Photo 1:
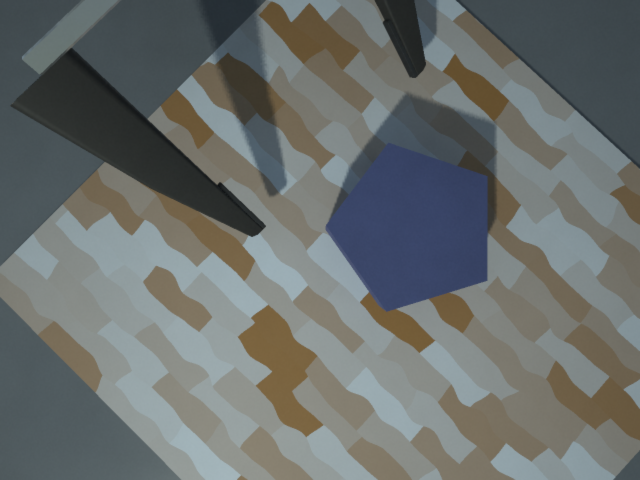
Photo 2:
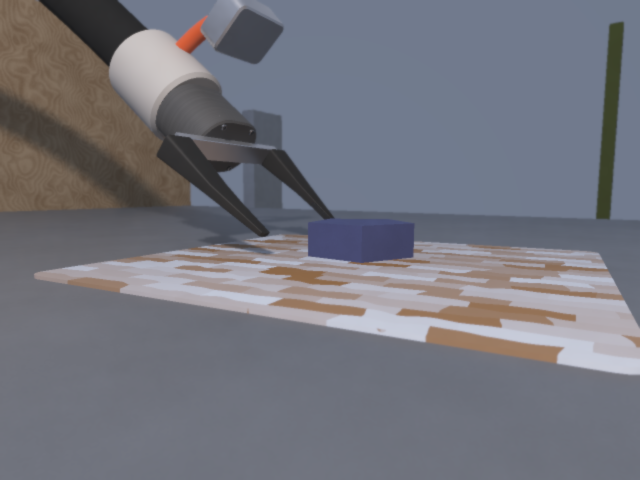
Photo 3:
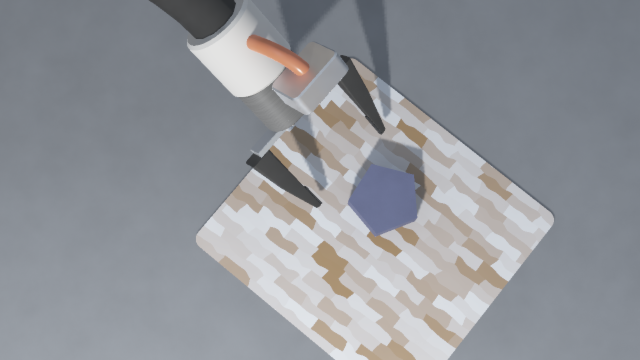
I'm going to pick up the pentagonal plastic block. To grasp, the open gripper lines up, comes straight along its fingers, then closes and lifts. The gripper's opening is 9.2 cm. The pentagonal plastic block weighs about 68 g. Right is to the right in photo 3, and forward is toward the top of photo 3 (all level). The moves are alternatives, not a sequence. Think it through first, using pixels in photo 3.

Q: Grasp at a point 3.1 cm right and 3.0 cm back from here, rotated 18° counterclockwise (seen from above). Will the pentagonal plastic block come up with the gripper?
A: Open fingertips: [364, 240] and [399, 156]
Their height above the table: 1.5 cm
Way in: clear.
The fingers overlap it by 1.4 cm from their tips.
Width at the pads: 6.2 cm
Once gripped, the pads press on it about 20° from head-on.
Weight: about 68 g
Center of mass: [384, 199]
The pads can hold that.
Answer: Yes

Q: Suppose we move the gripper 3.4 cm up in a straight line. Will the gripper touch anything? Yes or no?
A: Path of the gripper's tip: [351, 168] to [352, 161]
Height above the table: 1.5 cm to 4.9 cm
Nothing is in the way.
Answer: No

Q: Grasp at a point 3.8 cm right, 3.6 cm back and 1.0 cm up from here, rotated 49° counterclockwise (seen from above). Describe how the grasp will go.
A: Open fingertips: [382, 157] and [397, 247]
Their height above the table: 2.5 cm
Way in: clear.
Between the pads: nothing. They close 0.1 cm to the side of it.
Answer: The fingers miss it, and close on air.
